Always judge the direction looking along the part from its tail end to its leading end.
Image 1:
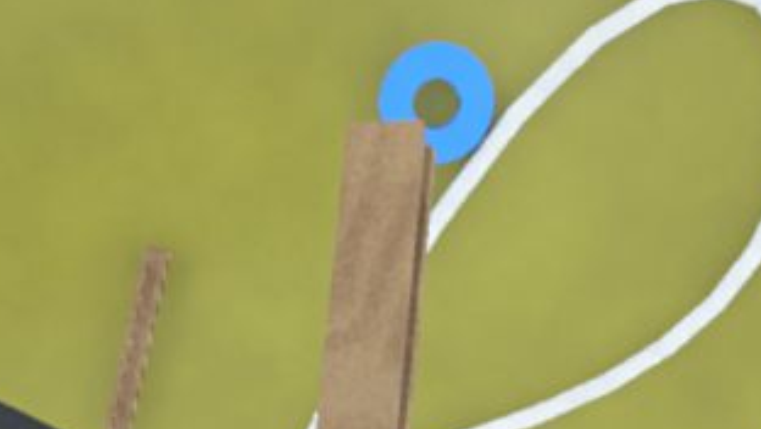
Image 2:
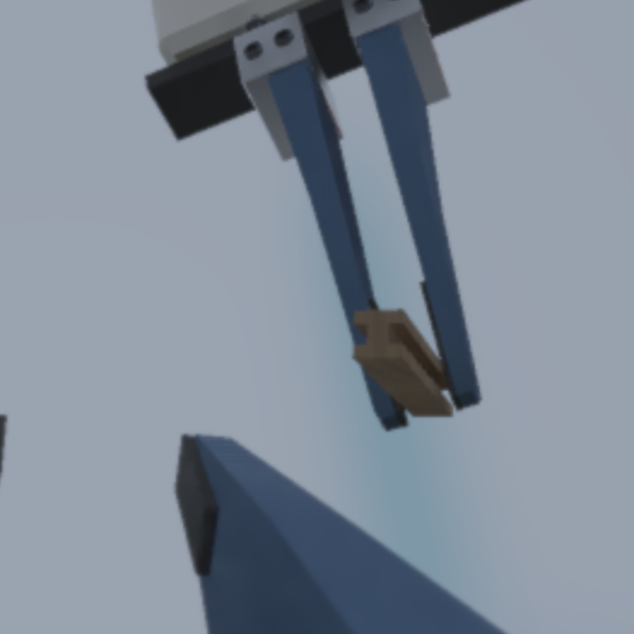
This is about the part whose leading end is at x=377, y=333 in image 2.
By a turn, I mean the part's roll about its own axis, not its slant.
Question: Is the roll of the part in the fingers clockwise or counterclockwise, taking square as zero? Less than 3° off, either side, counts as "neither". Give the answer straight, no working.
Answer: Counterclockwise

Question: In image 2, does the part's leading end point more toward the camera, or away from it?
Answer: Toward

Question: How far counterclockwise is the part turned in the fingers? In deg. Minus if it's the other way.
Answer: 17.3
